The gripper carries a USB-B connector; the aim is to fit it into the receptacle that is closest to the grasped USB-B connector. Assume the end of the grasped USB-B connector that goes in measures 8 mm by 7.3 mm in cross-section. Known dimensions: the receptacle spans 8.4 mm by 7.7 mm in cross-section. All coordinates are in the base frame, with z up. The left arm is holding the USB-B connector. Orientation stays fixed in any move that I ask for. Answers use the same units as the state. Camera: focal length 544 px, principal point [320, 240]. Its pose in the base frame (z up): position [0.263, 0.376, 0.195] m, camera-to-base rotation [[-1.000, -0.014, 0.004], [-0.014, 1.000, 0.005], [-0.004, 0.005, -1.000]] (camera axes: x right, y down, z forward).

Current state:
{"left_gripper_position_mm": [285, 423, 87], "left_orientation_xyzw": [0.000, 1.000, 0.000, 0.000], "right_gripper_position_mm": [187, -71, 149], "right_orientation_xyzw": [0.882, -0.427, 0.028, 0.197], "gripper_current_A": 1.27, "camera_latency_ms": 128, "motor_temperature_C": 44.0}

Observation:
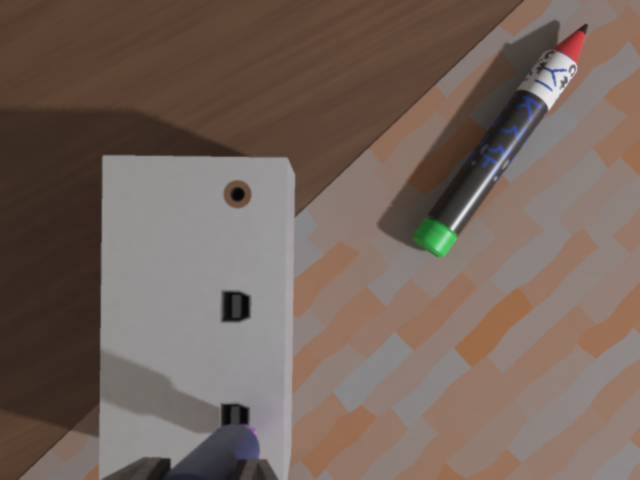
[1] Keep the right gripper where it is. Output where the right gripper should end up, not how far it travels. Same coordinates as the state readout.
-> [187, -71, 149]
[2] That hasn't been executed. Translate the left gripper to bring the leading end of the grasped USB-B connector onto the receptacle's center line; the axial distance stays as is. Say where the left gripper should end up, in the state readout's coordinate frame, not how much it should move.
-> [288, 420, 87]
